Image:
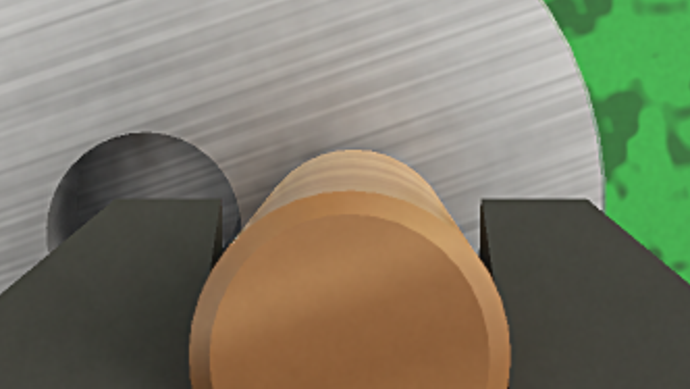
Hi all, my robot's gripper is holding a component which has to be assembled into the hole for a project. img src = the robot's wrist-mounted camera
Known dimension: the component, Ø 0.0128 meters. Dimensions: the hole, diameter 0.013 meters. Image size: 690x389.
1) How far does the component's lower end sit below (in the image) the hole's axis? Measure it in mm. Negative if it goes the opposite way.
0.6
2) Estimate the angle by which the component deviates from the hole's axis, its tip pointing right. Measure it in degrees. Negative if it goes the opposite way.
3
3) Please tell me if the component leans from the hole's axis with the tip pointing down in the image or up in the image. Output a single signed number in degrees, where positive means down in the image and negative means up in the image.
2
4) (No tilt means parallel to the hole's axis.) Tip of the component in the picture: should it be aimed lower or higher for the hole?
higher
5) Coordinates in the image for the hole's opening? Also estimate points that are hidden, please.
(143, 230)
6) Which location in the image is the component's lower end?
(353, 249)
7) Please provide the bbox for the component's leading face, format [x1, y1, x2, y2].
[268, 163, 439, 337]
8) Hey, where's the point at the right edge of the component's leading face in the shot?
(439, 249)
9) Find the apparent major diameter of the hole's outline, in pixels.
198 px
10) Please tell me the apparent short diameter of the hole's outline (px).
193 px
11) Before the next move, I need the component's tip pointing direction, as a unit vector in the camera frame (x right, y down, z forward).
[0.00, 0.13, 0.99]
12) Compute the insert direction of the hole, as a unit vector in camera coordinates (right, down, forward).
[-0.05, 0.10, 0.99]
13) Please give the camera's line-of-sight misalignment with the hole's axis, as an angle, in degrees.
6 deg
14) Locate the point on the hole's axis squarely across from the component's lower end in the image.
(139, 241)
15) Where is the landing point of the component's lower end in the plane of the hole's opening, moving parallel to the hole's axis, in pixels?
(348, 238)
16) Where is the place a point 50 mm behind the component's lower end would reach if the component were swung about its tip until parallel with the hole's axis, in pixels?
(412, 382)
